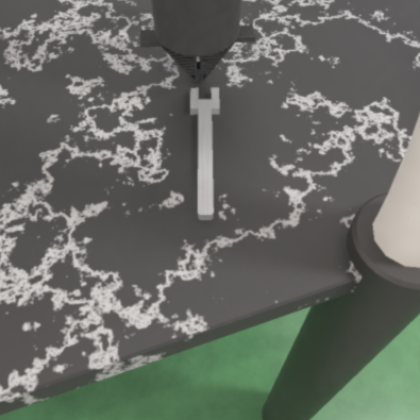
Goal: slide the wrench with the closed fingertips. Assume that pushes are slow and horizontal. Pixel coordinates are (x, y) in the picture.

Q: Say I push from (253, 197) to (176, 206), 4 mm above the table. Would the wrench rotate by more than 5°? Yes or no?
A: Yes
